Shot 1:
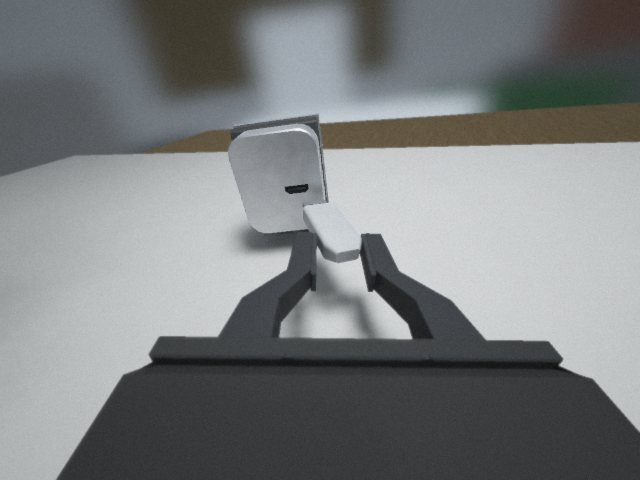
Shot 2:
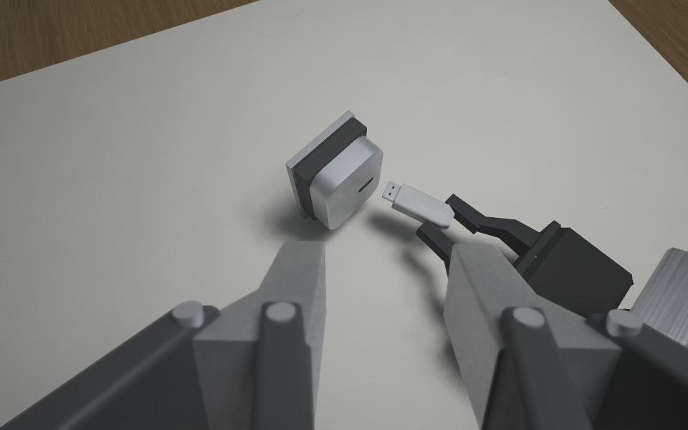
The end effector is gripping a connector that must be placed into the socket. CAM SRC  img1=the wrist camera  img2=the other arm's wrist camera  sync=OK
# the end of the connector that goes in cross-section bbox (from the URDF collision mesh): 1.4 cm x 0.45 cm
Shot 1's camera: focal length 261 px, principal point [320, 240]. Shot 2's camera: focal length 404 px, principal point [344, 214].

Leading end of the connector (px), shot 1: [313, 204]
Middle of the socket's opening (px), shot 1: [296, 189]
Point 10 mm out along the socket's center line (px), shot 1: [295, 195]
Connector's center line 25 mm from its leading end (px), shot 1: [328, 226]
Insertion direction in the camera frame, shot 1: [0.00, -0.55, 0.84]
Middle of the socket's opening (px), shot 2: [365, 185]
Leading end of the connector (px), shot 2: [385, 189]
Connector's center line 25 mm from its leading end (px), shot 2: [417, 205]
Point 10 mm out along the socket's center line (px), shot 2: [376, 194]
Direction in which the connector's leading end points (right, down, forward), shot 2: [-0.89, -0.44, 0.10]
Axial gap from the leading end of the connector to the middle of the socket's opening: 10.4 mm
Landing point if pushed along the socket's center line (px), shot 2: [374, 180]
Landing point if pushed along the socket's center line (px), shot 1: [314, 197]
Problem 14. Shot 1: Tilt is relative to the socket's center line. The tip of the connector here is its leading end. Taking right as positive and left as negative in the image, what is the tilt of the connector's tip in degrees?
-18.5°
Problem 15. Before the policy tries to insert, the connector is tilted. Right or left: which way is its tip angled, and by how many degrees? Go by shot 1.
Left, 18.5 degrees
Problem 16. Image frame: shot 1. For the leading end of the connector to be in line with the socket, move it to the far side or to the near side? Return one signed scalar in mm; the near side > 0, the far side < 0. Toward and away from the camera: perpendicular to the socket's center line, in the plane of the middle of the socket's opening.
3.8
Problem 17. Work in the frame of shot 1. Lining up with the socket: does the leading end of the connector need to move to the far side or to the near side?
Near side
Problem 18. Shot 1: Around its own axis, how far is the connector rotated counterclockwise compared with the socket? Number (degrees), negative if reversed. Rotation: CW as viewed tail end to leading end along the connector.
-8.4
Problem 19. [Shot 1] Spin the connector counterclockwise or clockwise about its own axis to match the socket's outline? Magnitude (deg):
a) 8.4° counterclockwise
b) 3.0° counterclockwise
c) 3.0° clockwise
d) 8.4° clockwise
a
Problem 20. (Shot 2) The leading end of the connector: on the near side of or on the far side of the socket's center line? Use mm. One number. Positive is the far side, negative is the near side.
9.8
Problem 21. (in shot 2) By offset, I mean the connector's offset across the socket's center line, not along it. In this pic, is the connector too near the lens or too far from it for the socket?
Too far
